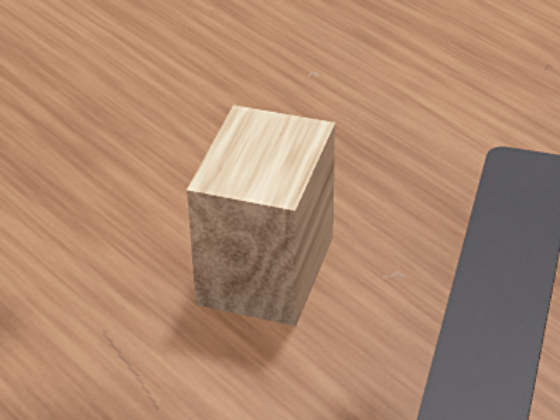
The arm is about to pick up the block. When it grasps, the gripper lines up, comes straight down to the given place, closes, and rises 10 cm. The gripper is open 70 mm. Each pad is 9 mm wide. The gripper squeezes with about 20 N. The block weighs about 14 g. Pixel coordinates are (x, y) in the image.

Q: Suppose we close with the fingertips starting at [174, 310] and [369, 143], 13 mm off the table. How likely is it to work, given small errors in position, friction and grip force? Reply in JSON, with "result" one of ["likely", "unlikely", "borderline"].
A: {"result": "likely"}
